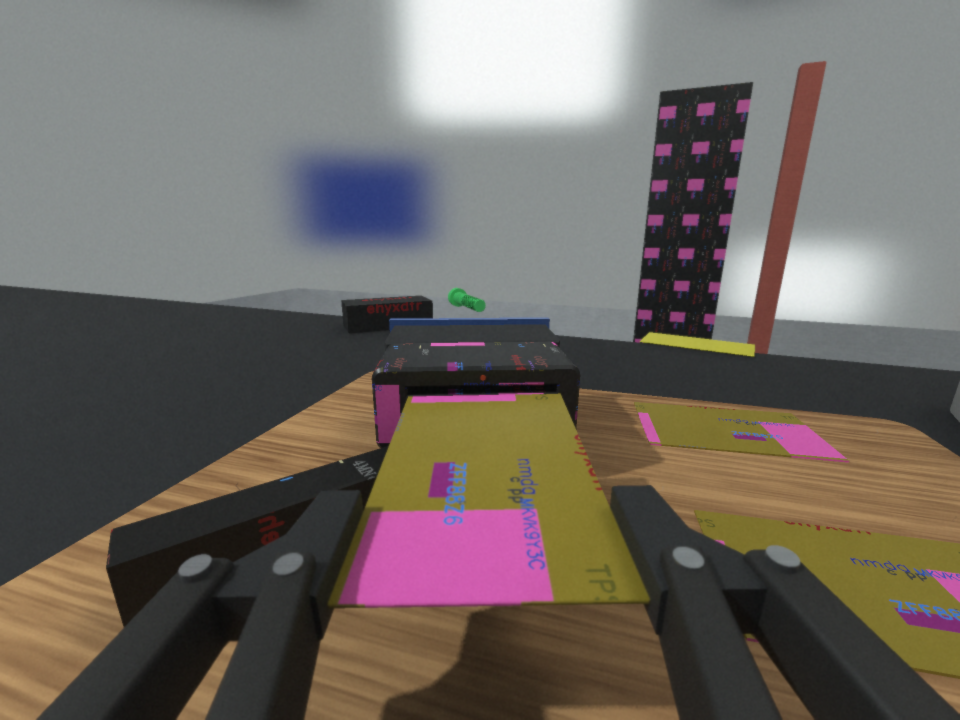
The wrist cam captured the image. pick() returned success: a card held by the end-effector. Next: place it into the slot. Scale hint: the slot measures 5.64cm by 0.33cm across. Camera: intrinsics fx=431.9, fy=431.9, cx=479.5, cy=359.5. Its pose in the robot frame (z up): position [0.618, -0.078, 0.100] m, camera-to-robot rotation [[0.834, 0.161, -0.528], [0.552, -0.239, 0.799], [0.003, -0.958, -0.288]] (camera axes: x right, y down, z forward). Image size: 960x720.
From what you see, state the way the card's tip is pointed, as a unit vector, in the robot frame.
[-0.55, 0.83, 0.04]
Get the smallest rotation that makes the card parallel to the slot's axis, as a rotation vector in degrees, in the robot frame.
[-2, -1, 3]
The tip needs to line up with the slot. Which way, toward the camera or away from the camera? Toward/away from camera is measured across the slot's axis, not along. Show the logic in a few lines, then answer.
Tip at (484, 396), slot at (482, 390)
Gap along the axis ≈ 8.4 mm
Pushed straight in, it lands at (482, 387)
Its miss has a component of 2.6 px toward the camera
Scale that way ≈ 2.5 px/mm
Offset = 2.6 / 2.5 = 1.0 mm
Answer: Away
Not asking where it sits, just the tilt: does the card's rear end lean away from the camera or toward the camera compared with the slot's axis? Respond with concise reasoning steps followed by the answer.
Tip at (484, 396)
50 mm back along its center line: (485, 478)
If it were straight, that would be at (497, 471)
The difference has a component of 5.5 px away from the camera
At about 3.58 px/mm, that's 5.5 / 3.58 = 1.5 mm
Its rear end leans asin(1.5 / 50) = 2° that way, so its tip points toward the camera
Answer: Away
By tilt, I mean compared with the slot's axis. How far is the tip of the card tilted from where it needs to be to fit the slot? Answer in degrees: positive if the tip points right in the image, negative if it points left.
+4°
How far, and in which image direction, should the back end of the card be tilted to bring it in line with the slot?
4° to the right
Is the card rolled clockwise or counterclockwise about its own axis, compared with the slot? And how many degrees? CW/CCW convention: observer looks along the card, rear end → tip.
1 deg counterclockwise
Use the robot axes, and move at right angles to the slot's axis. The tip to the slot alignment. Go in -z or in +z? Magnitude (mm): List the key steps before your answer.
Move right ≈ -0.1 mm, along [0.79, 0.59, 0.17]
Move away from the camera ≈ 1.1 mm, along [0.14, 0.10, -0.98]
z: -0.1 × 0.17 + 1.1 × -0.98 = -1.1 mm
Answer: 1.1 mm -z
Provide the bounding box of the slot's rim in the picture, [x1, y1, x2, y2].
[406, 385, 557, 395]
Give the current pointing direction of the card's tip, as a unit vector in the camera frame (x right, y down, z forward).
[0.00, -0.33, 0.94]
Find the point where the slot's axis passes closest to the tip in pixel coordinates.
(484, 398)
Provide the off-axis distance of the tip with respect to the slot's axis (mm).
1.1
